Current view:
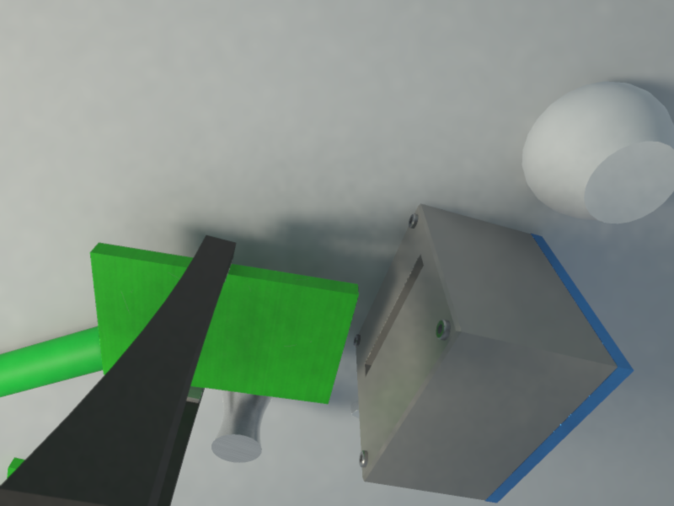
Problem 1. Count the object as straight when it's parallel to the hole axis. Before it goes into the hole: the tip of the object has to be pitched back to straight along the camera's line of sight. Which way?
Away from the lens
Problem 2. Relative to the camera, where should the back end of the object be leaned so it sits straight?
Toward the camera
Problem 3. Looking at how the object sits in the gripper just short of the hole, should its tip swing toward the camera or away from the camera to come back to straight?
Its tip should swing 5° away from the camera.
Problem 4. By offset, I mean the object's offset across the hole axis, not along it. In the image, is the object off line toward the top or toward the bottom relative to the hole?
Toward the bottom
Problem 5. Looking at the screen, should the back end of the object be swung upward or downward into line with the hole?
upward
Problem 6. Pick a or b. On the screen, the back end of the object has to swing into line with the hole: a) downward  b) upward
b
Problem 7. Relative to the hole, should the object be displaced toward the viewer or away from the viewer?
Toward the viewer
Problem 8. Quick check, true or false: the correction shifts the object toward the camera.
True
